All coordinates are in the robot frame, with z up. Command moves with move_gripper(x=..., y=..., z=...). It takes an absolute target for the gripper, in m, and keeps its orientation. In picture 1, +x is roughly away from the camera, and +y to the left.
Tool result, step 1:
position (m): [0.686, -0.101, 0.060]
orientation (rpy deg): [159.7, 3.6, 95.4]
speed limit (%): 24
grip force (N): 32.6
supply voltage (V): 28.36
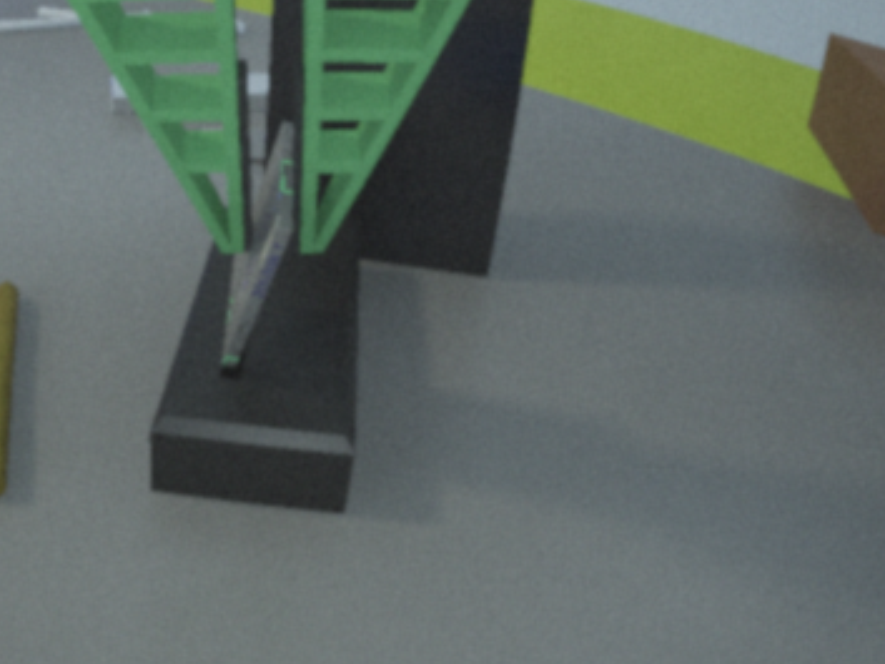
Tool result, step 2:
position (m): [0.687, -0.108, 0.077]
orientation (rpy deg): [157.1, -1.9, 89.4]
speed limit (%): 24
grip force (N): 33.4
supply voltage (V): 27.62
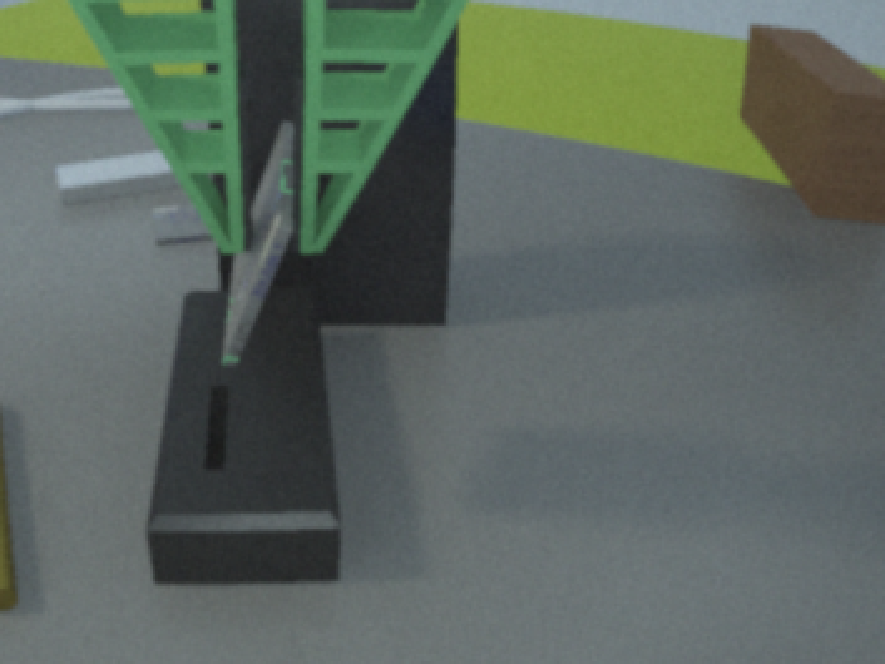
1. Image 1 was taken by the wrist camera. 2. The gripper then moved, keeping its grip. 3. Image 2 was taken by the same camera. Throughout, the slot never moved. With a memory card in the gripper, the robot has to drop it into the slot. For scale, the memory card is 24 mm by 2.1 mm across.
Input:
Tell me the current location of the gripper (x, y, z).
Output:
[0.687, -0.108, 0.077]
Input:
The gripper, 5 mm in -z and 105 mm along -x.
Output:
move_gripper(x=0.582, y=-0.108, z=0.072)
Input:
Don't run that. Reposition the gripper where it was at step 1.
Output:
move_gripper(x=0.686, y=-0.101, z=0.060)
